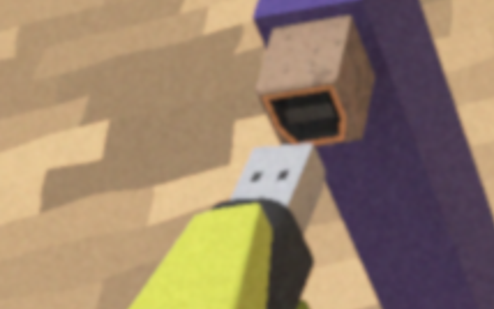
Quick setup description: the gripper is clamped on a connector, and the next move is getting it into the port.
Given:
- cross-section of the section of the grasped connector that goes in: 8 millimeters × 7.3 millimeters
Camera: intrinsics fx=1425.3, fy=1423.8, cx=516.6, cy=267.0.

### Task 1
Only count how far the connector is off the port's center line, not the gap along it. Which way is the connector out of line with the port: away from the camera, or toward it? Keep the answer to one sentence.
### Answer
It is out of line toward the camera.

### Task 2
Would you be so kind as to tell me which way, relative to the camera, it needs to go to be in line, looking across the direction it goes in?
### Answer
Away from the camera

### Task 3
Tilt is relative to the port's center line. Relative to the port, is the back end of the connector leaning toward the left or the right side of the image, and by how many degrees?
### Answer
Toward the left side, 7 degrees

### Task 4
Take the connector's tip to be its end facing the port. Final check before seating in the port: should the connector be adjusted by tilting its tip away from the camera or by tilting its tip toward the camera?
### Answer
It should be adjusted by tilting its tip 4° away from the camera.

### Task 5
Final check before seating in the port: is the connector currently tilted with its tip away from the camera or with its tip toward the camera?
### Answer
It is tilted with its tip 4° toward the camera.

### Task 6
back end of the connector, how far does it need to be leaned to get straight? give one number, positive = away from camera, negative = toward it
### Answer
-4°
